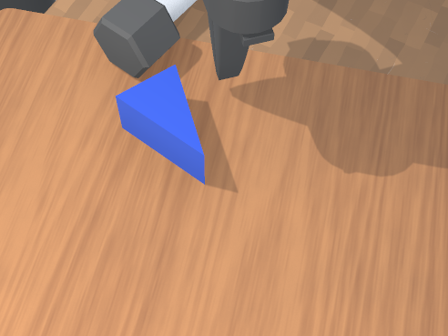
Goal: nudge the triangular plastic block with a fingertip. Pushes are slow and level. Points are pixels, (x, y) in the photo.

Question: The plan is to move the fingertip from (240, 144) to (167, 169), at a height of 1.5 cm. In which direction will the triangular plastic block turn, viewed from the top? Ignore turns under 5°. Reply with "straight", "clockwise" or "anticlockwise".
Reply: clockwise
